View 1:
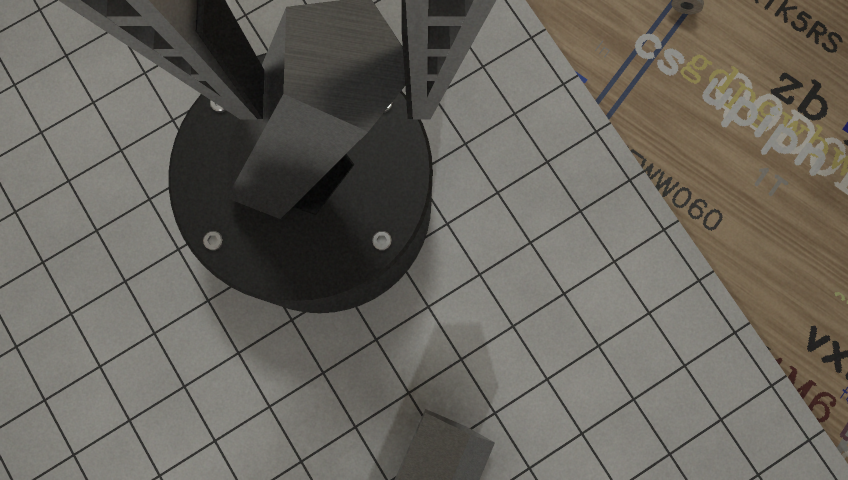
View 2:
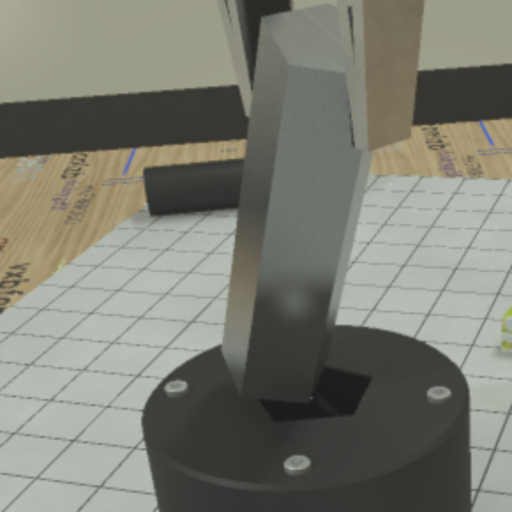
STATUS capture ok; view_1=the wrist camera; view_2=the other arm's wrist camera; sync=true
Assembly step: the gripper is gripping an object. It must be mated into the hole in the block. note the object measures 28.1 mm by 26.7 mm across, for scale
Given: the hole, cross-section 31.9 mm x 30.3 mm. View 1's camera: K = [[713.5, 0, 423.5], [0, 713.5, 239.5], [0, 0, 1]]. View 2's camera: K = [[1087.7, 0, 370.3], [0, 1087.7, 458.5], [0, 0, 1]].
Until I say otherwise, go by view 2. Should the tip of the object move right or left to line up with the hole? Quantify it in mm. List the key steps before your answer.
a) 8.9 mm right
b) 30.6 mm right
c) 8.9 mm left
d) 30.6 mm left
Lower end at (274, 367), hole at (312, 391)
Gap along the axis ≈ 5.6 mm
Pushed straight in, it lands at (277, 385)
Its miss has a component of 34.1 px left
Scale that way ≈ 3.82 px/mm
Offset = 34.1 / 3.82 = 8.9 mm
Answer: a
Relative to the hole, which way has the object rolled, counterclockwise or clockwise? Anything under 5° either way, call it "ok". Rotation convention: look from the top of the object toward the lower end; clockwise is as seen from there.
ok
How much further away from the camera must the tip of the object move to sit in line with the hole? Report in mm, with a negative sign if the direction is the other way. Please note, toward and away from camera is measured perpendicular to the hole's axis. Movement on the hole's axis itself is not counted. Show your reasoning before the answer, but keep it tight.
View 2: lower end at (274, 367), hole at (312, 391)
View 1: lower end at (267, 173), hole at (300, 164)
Let g be the gap along the axis, d the offset away from view 2's camera, and s the offset to the right in view 2
s ≈ -8.9 mm
In view 2 it looks 7.4 mm out along the axis: 0.88 g + 0.48 d + 0.01 s = 7.4
In view 1 it looks 3.1 mm out along the axis: 0.31 g + 0.88 d + 0.37 s = 3.1
Solving: g = 5.6 mm, d = 5.3 mm
Answer: -5.3
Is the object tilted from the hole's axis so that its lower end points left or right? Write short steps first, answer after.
Lower end at (274, 367)
50 mm back along its center line: (301, 211)
If it were straight, that would be at (251, 180)
The difference has a component of 46.2 px right
At about 4.32 px/mm, that's 46.2 / 4.32 = 10.7 mm
Its top leans asin(10.7 / 50) = 12° that way, so its lower end points left
Answer: Left
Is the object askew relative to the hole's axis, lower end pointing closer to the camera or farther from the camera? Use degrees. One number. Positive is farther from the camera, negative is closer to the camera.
18
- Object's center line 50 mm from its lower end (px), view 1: (300, 125)
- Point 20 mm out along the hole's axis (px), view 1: (288, 146)
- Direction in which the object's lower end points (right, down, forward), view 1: [-0.37, 0.16, 0.92]
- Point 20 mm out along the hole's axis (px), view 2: (304, 322)
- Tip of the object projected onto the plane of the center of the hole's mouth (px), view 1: (270, 178)
